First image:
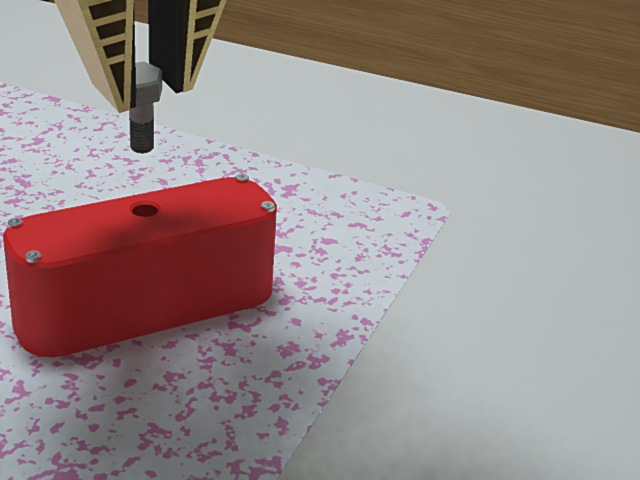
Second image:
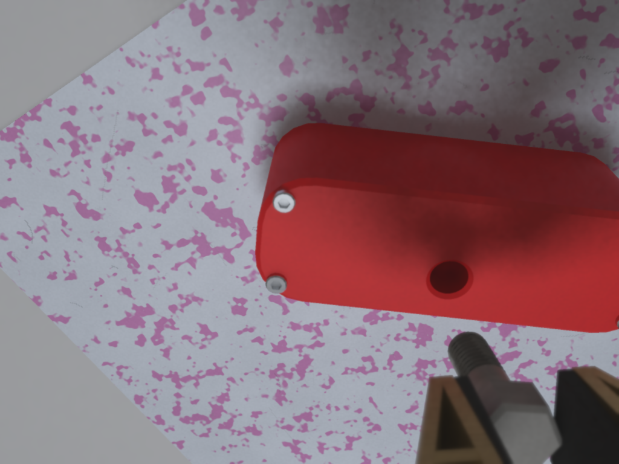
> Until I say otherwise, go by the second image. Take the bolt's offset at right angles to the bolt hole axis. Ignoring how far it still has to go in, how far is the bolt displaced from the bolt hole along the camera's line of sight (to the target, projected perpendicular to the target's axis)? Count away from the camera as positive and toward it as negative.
+1 mm
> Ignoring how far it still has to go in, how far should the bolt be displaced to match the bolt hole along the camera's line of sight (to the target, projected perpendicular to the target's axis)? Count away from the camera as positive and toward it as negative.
-1 mm
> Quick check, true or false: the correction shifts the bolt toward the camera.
True
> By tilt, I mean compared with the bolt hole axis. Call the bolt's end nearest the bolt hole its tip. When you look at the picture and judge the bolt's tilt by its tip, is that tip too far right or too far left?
The tip is too far left.
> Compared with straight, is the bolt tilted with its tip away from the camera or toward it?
It's tilted with its tip away from the camera.
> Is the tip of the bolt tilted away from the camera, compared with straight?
Yes
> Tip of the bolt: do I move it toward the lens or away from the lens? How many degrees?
Toward the lens, 8°
